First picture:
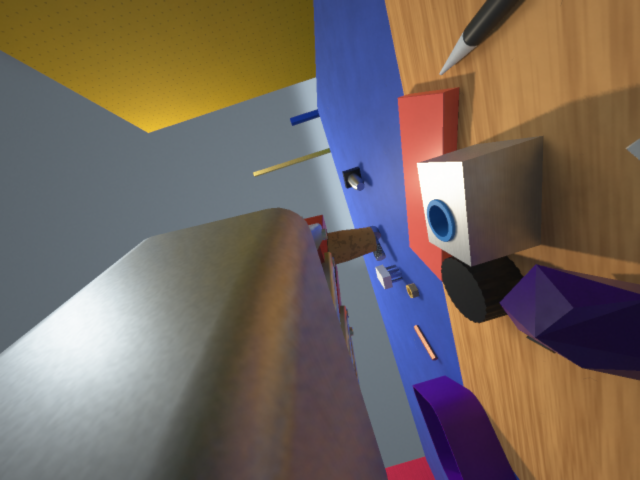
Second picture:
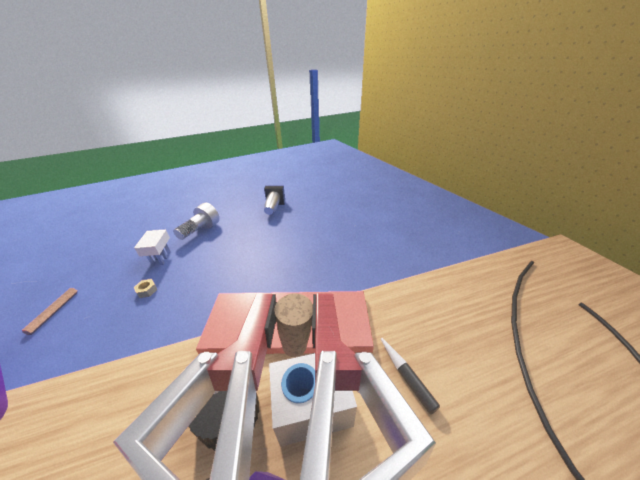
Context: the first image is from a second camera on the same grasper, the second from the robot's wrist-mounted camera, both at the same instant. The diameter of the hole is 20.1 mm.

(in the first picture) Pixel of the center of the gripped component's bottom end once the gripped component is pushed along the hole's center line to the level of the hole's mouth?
(434, 219)
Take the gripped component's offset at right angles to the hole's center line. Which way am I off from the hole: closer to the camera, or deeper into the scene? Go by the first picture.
Deeper into the scene.
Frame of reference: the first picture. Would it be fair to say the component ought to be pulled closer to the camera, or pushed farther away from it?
pulled
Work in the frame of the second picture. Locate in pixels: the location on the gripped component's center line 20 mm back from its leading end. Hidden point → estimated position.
(294, 326)
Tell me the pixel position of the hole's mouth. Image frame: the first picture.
(438, 221)
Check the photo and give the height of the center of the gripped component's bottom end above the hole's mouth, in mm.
40.2
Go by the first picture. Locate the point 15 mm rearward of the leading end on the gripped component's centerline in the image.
(349, 244)
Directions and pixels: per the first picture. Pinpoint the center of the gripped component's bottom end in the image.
(372, 238)
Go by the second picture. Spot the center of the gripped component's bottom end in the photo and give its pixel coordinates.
(294, 345)
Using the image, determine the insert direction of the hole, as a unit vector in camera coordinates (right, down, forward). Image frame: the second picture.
[0.03, 0.80, 0.60]
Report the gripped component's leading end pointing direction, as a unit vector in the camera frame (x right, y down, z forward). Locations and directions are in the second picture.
[-0.06, 0.80, 0.60]
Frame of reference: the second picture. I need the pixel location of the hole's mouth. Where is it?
(300, 381)
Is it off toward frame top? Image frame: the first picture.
Yes
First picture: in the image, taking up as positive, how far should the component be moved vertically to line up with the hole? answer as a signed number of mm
-1.7 mm
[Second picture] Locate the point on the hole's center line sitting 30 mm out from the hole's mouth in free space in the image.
(296, 359)
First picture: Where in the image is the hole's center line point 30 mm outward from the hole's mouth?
(390, 236)
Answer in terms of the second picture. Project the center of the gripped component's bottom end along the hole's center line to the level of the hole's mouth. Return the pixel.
(299, 375)
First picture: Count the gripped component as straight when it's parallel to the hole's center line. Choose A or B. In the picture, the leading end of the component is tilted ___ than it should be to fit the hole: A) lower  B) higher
A
